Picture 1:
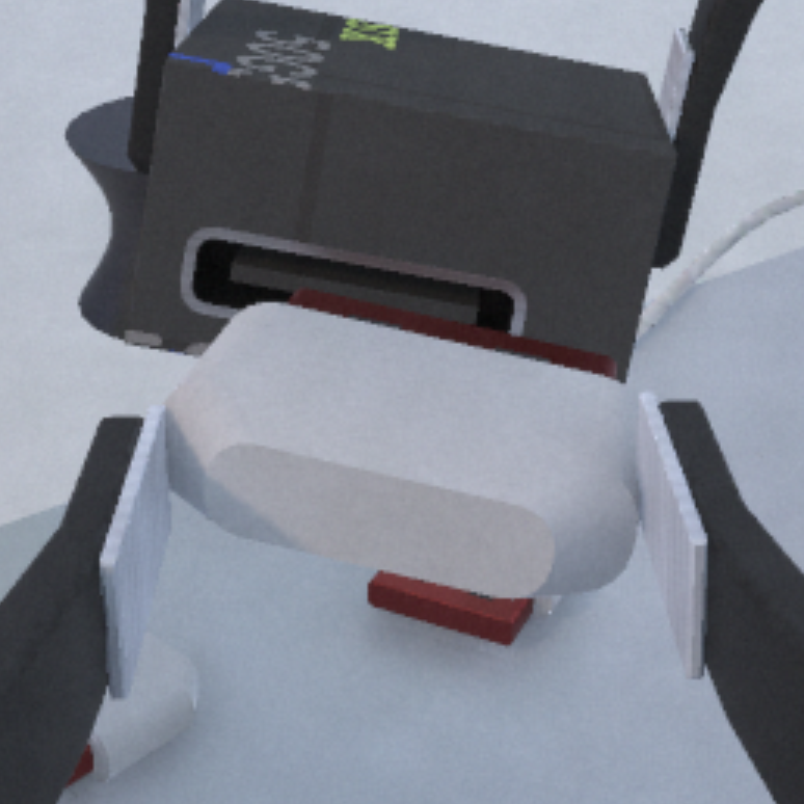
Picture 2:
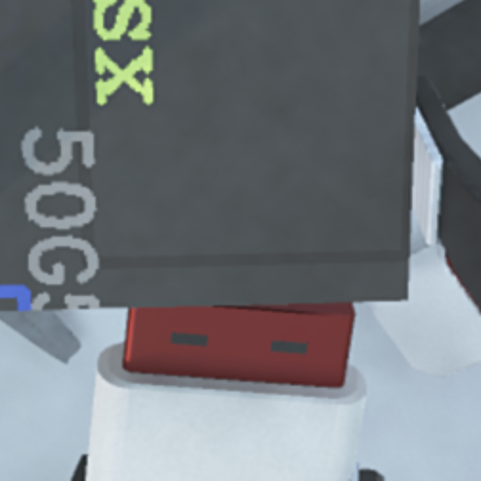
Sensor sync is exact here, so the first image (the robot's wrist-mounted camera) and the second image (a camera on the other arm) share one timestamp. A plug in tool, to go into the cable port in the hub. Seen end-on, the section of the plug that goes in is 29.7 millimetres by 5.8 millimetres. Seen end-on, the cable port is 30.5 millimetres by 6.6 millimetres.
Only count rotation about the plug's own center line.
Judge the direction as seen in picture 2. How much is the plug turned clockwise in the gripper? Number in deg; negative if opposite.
-11
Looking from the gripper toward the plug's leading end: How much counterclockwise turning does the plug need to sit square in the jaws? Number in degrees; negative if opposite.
11
